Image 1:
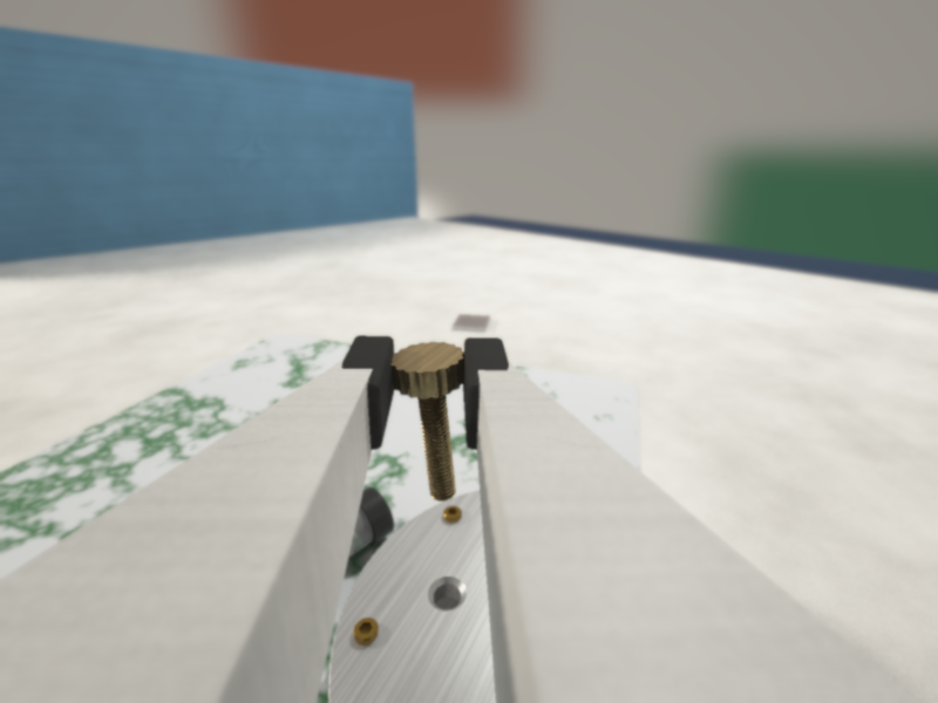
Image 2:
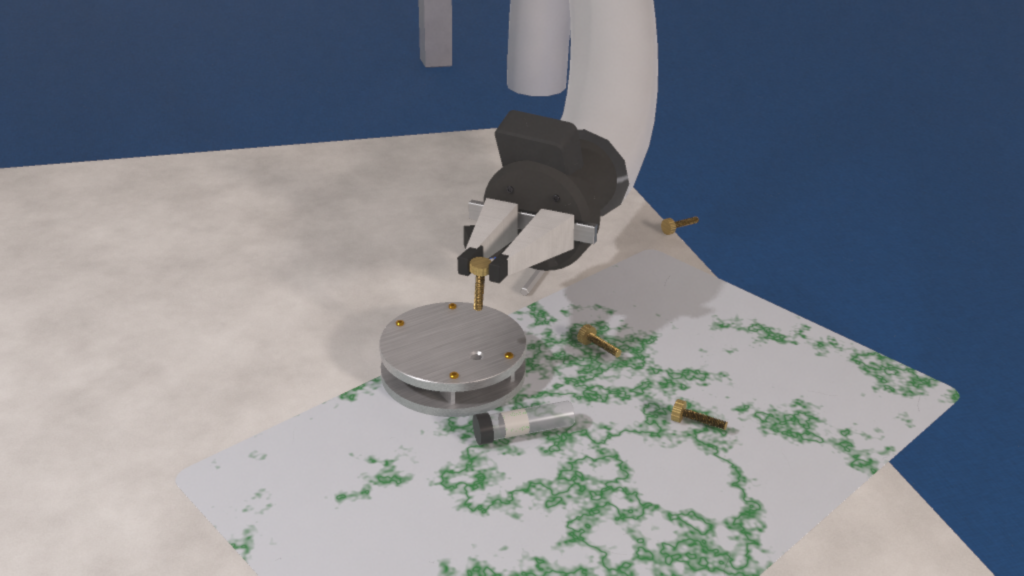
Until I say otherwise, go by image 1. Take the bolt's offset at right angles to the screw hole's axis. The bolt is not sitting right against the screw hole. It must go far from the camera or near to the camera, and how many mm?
Far from the camera, by 2 mm.
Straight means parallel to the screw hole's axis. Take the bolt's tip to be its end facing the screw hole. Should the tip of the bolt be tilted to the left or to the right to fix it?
The tip should be tilted to the left.
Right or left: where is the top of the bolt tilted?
left
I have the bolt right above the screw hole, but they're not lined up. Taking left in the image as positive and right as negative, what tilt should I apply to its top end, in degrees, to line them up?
-4°
